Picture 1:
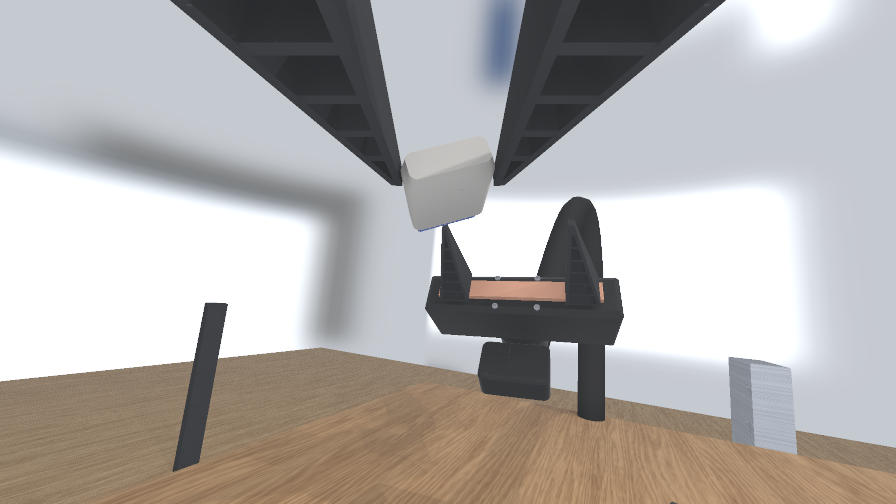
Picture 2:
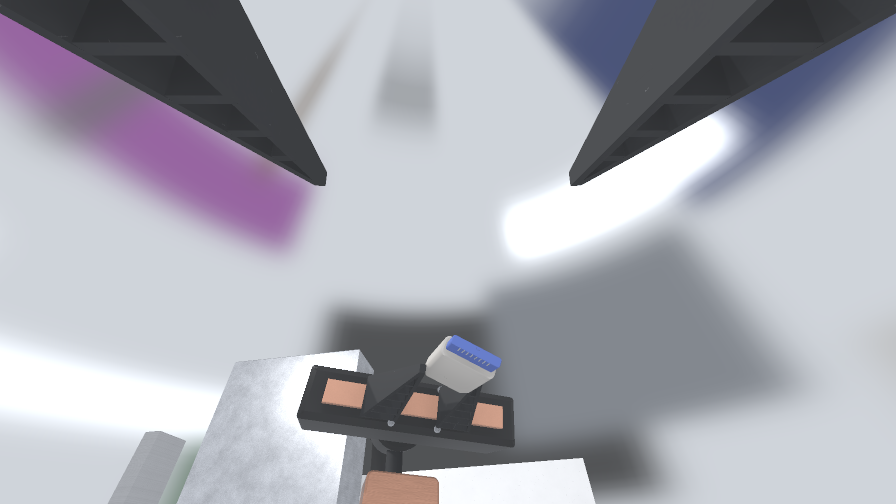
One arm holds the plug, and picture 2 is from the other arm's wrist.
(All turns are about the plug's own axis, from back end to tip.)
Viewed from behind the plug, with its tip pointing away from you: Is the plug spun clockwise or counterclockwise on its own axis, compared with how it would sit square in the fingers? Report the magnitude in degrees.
counterclockwise, 17 degrees

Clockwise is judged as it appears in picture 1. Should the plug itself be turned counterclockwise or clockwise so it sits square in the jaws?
clockwise

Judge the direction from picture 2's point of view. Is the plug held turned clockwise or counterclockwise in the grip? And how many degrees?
clockwise, 17 degrees

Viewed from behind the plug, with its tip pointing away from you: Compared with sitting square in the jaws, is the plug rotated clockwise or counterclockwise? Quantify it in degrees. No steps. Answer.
counterclockwise, 17 degrees
